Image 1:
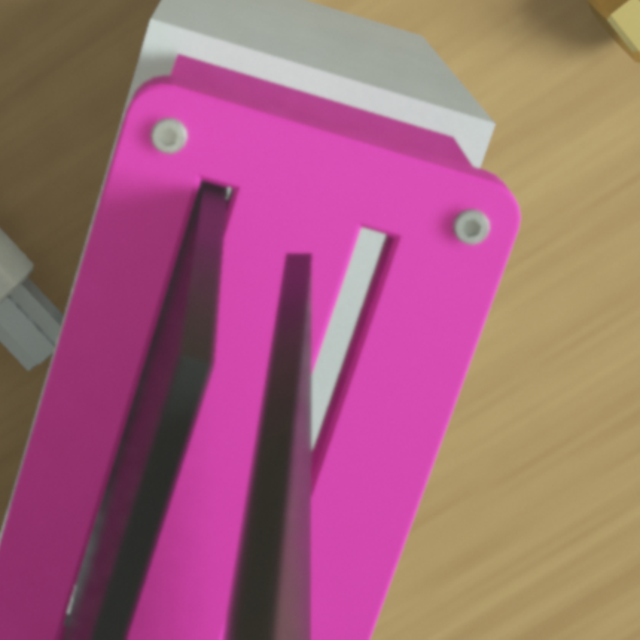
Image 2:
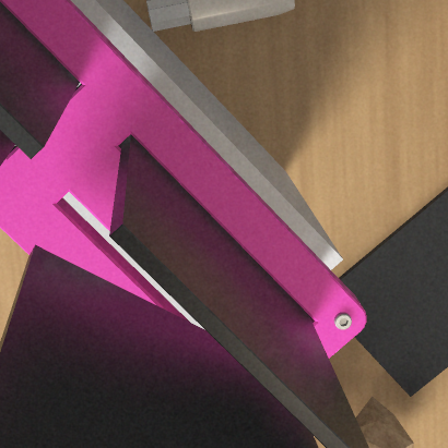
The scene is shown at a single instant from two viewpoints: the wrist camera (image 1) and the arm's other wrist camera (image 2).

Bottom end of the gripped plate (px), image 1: x=298, y=518
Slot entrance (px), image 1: x=295, y=476
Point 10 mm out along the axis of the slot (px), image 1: x=298, y=513
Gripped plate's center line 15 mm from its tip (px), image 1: x=293, y=580
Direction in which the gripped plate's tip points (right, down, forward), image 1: [0.10, -0.22, 0.97]
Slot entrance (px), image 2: x=158, y=291
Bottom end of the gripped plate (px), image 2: x=159, y=313
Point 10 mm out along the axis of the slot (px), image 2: x=159, y=310
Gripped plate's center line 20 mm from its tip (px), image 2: x=164, y=354
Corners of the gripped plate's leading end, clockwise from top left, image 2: x=35, y=244, x=282, y=368, x=276, y=378, x=29, y=255
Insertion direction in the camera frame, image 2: [-0.04, -0.20, 0.98]
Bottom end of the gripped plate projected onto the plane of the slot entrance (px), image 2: x=158, y=291
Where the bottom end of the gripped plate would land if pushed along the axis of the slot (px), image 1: x=295, y=476
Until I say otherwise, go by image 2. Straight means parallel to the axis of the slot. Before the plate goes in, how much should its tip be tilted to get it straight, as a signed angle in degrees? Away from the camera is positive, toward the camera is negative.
-3°
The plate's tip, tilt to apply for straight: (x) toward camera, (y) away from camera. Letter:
x
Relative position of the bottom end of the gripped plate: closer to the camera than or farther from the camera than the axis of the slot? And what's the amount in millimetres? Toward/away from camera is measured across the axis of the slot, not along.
0 mm
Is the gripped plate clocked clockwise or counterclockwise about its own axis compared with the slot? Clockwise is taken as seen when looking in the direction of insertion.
Counterclockwise
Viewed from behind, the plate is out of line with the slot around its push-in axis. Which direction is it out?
Counterclockwise
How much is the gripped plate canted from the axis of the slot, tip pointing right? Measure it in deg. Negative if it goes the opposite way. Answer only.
-2
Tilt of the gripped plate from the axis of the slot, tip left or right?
Left
